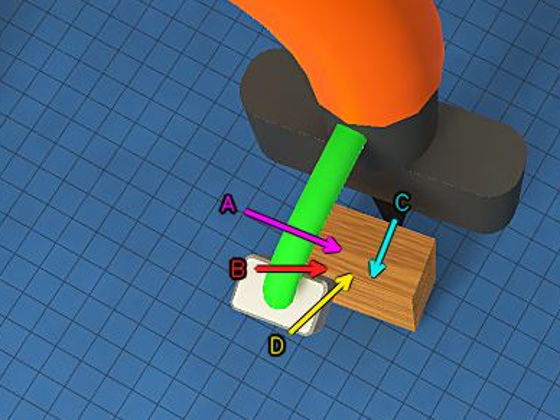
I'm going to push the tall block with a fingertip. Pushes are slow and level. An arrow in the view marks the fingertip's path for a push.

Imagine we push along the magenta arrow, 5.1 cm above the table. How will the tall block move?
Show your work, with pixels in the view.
The push goes from (246, 211) to (338, 249).
In the view, it goes mostly right.
The center of mass is at (368, 267). Projected to the push's height, it's at (366, 259).
The push's line passes through the center of mass.
Pushing right, through the center of mass, slides it with almost no turn.
Answer: It slides along with almost no turn.
